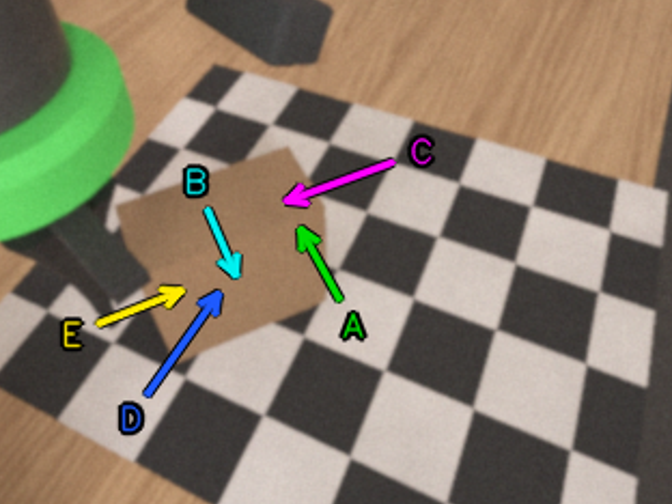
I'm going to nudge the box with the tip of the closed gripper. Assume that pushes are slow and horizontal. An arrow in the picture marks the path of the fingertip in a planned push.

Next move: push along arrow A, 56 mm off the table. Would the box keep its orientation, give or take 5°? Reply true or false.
false
